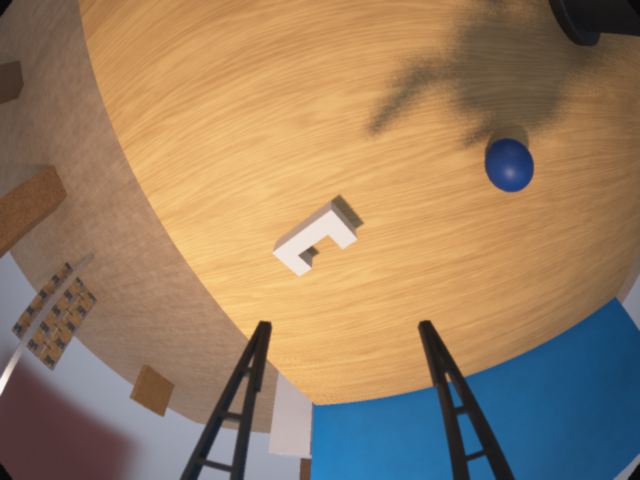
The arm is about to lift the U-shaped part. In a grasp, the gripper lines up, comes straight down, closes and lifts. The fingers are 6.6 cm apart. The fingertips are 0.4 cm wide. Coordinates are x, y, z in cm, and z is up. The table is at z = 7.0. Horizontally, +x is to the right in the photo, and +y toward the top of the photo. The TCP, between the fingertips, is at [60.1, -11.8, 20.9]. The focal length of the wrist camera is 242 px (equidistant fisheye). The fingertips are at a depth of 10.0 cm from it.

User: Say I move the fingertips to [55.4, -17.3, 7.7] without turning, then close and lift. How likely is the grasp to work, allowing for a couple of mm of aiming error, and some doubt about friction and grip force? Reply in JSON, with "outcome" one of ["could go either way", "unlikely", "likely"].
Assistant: {"outcome": "likely"}
